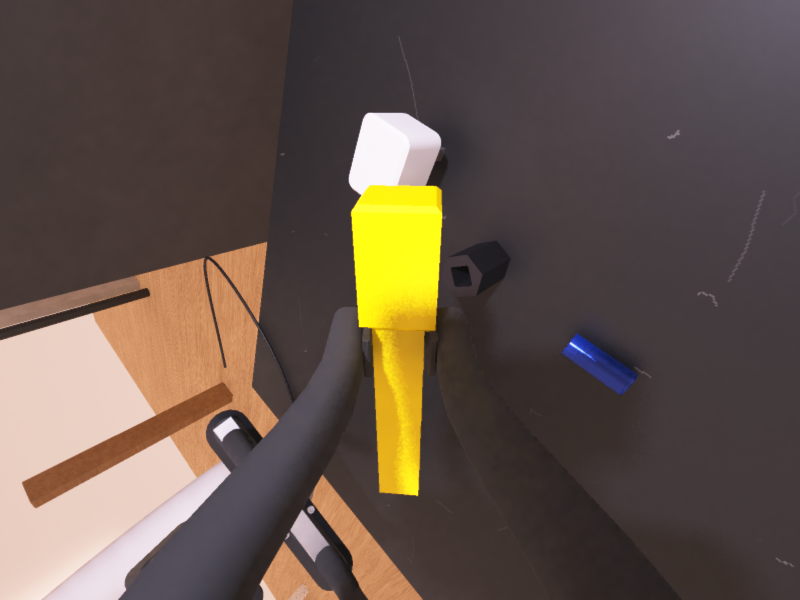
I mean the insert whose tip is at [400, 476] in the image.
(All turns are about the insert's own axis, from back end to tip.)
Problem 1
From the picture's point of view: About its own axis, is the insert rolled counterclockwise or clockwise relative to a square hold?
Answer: Clockwise

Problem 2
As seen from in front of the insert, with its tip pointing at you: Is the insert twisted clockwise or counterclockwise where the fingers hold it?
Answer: Counterclockwise

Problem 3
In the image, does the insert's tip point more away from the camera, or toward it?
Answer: Away
